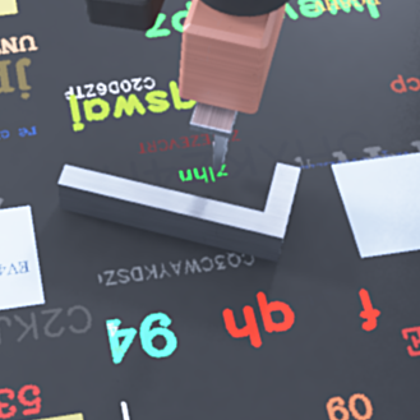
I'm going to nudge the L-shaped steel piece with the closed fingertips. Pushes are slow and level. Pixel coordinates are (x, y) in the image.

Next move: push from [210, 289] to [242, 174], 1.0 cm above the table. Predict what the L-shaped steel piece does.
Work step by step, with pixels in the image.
In the image, it goes mostly up.
The center of mass is at [194, 211].
The push's line passes right of the center of mass.
Pushing up, right of the center of mass, turns it counterclockwise.
Answer: It slides, and turns counterclockwise by about 35° (seen from above).
